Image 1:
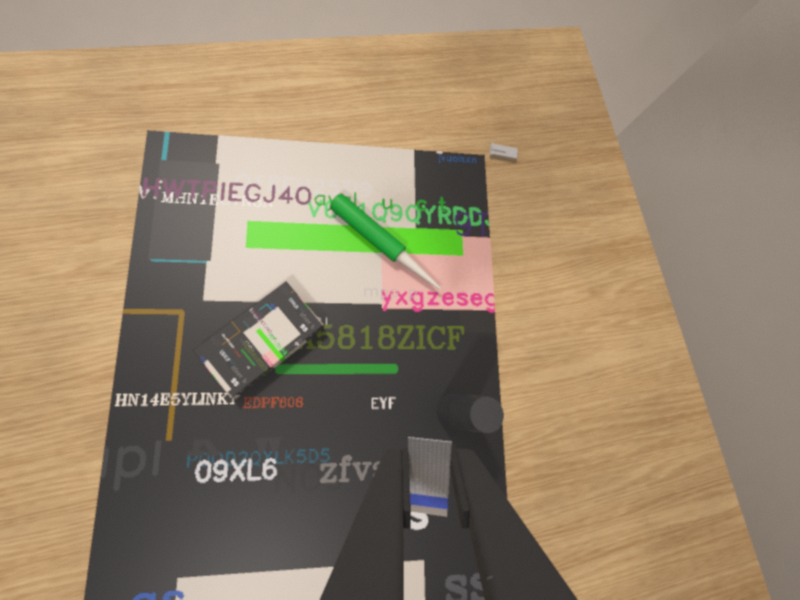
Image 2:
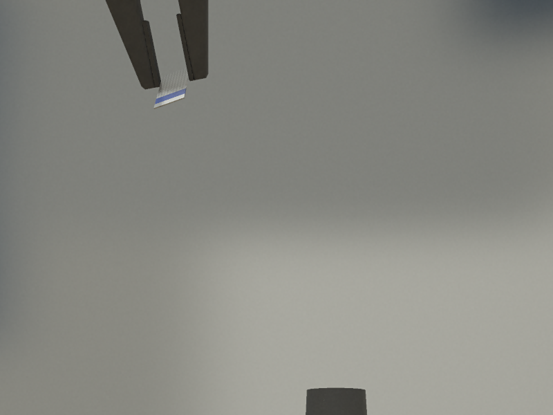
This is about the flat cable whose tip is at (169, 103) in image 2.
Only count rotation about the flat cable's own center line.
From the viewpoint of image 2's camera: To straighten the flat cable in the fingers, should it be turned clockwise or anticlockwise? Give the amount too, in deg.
9° clockwise
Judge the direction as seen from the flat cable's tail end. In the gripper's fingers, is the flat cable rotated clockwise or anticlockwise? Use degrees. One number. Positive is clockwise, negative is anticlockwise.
9
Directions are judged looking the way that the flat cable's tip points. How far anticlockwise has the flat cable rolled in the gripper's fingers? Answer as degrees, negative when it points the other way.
-9
